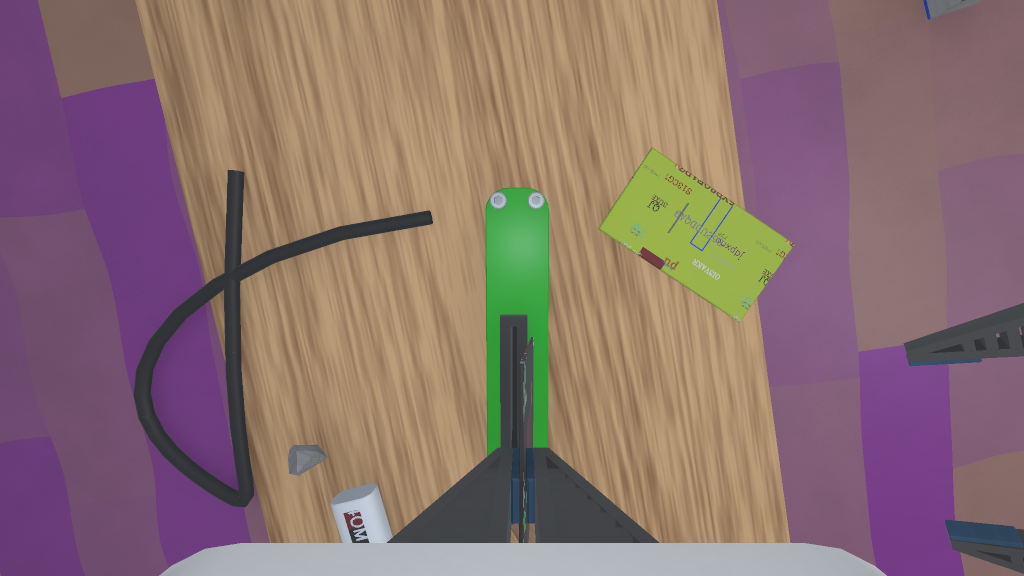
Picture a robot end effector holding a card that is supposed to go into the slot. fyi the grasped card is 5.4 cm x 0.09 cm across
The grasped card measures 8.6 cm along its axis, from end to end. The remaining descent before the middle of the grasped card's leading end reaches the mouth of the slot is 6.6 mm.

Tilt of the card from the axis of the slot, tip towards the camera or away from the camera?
away
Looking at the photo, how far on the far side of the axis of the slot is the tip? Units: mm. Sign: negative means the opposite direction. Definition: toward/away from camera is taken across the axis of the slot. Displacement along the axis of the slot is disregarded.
2.5
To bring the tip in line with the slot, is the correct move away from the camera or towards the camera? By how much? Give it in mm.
towards, 2.5 mm
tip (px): (532, 404)
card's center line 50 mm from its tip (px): (527, 441)
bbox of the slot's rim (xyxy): [510, 326, 517, 457]
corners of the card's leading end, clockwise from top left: (531, 340), (533, 340), (533, 469), (530, 469)
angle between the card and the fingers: 4°
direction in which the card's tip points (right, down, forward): [0.05, 0.05, 1.00]
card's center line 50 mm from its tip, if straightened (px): (535, 465)
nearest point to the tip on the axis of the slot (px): (513, 398)
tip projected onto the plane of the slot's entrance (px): (531, 398)
